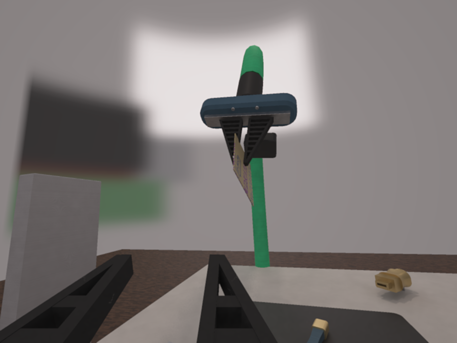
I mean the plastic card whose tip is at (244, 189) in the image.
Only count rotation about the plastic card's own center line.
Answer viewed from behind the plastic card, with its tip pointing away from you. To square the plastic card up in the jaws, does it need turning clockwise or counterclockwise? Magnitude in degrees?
18.2° counterclockwise
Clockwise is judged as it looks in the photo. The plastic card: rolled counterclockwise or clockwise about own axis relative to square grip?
Counterclockwise
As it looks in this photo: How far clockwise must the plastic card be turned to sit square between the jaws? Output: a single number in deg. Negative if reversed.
18.2
